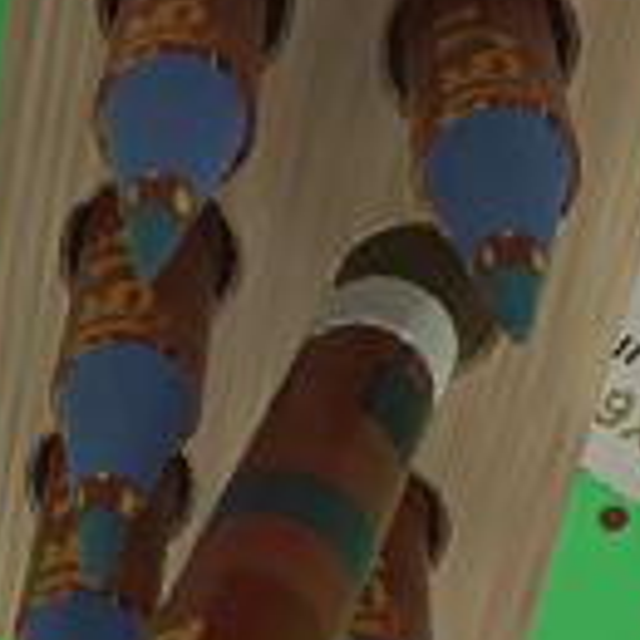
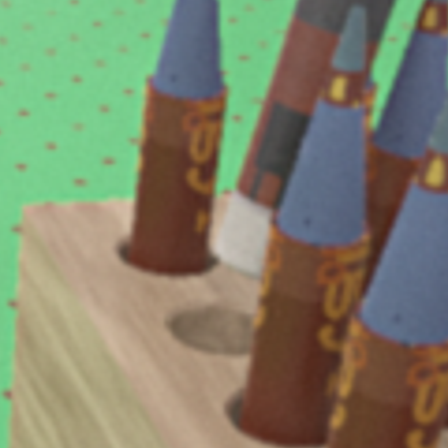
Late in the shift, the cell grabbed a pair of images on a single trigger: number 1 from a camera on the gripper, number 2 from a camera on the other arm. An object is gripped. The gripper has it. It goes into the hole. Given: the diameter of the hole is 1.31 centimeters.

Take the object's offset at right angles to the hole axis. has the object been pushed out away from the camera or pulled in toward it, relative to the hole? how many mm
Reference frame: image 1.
pulled in toward the camera, 1.6 mm
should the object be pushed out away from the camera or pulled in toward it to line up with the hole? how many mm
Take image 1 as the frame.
pushed out away from the camera, 1.6 mm
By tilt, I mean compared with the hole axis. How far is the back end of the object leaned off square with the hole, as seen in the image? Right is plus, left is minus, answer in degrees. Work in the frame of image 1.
-12.4°
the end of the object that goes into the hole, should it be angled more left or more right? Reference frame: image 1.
left
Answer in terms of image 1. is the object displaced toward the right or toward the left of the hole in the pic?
toward the left
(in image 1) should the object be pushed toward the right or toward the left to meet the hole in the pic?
toward the right
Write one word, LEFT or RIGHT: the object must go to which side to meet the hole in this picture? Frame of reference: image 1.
RIGHT
